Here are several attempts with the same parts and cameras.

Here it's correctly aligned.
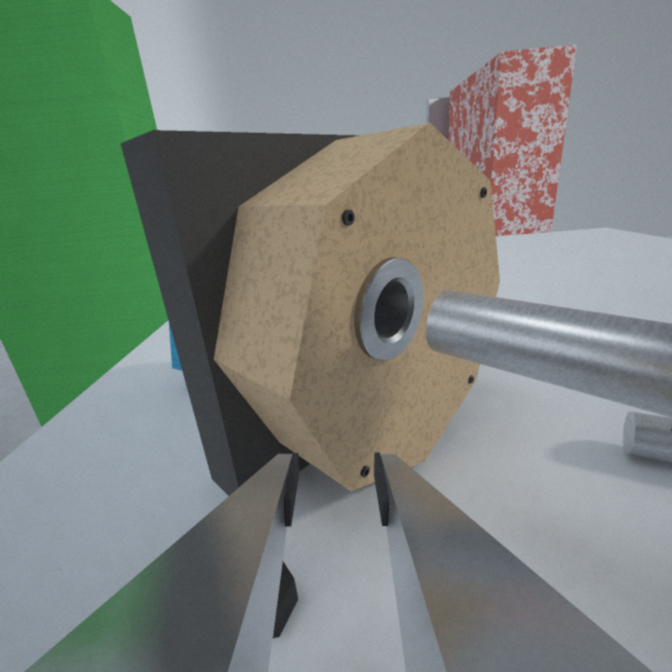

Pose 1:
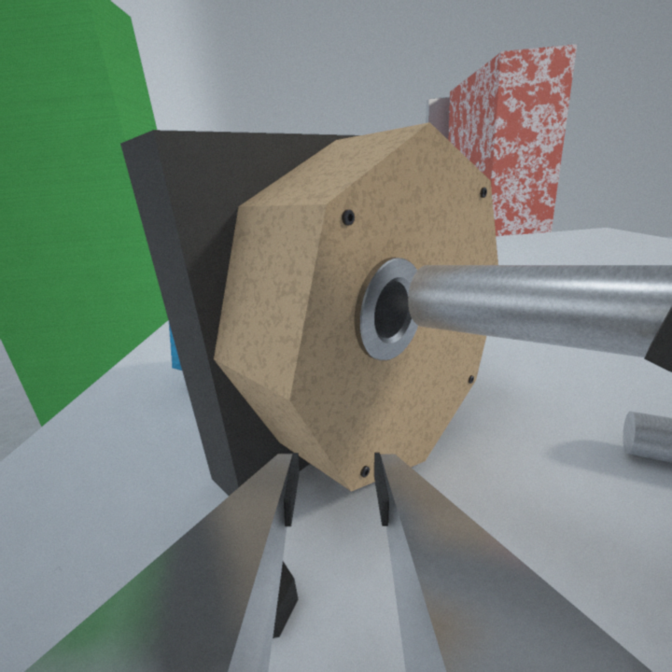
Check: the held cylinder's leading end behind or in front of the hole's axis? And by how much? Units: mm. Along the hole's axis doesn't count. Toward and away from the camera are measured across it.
1.9 mm in front
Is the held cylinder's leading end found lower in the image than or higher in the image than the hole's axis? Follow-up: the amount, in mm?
6.1 mm higher
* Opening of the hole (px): (395, 310)

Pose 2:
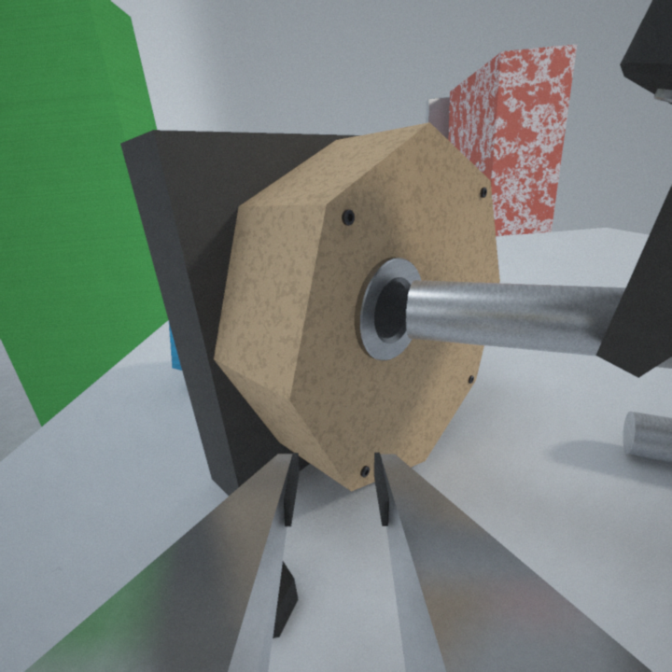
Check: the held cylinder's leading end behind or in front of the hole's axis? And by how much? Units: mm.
0.9 mm behind
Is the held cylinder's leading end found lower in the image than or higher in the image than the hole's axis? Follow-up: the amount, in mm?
1.5 mm higher
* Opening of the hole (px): (395, 310)

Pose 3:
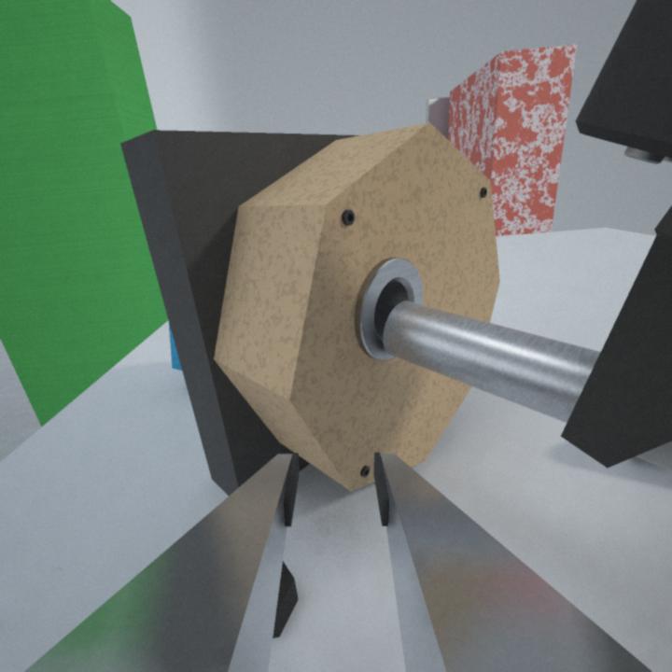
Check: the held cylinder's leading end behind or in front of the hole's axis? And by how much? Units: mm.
2.3 mm behind
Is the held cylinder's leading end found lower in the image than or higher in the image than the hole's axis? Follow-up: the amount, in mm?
5.1 mm lower
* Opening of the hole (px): (395, 310)

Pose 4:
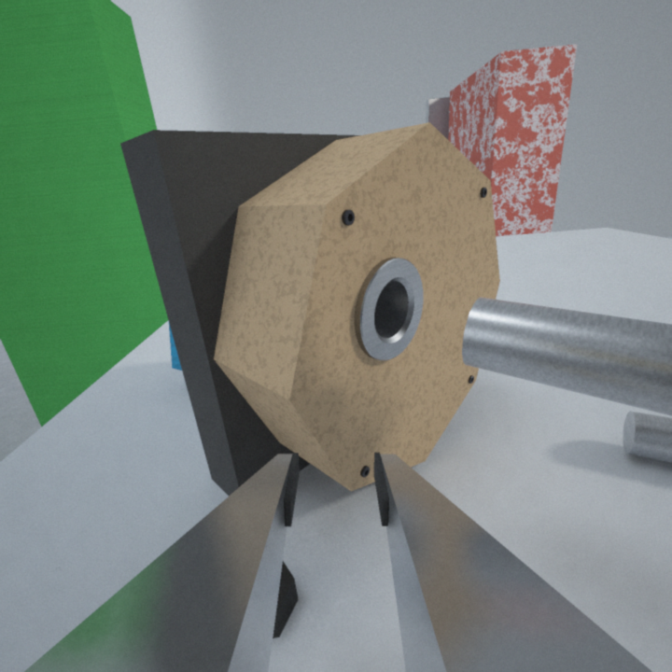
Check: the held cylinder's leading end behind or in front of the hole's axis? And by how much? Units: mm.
3.3 mm in front
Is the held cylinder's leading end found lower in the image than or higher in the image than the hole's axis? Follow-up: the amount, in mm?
1.0 mm lower
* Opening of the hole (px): (395, 310)

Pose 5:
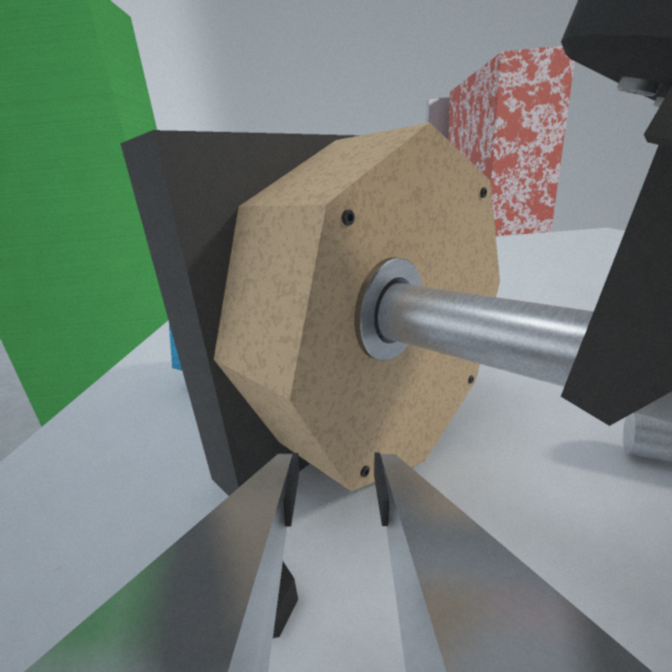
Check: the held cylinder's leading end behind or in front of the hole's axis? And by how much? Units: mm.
0.1 mm in front
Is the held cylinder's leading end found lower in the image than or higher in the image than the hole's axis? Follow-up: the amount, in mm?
0.2 mm lower
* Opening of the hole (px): (395, 310)

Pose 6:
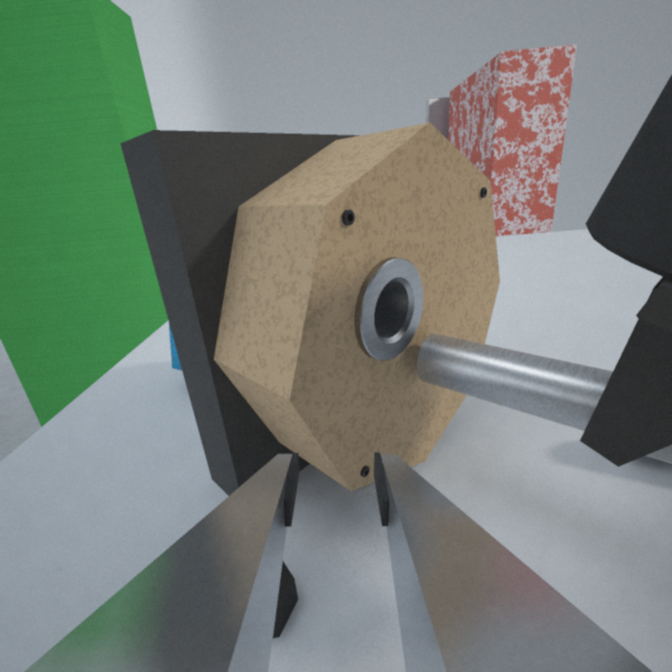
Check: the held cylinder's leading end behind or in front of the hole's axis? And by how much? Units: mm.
24.8 mm behind
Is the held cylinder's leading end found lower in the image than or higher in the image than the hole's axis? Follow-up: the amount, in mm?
12.5 mm lower
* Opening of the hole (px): (395, 310)
